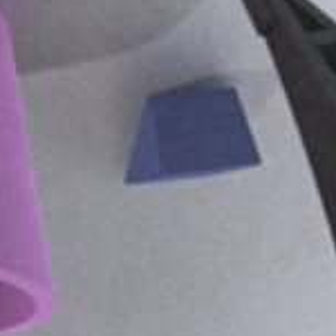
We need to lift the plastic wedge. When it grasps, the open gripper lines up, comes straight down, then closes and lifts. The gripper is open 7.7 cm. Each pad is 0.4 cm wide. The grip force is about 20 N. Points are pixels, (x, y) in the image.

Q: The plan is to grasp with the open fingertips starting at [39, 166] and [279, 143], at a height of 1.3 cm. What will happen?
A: It's held firmly, and lifts cleanly.
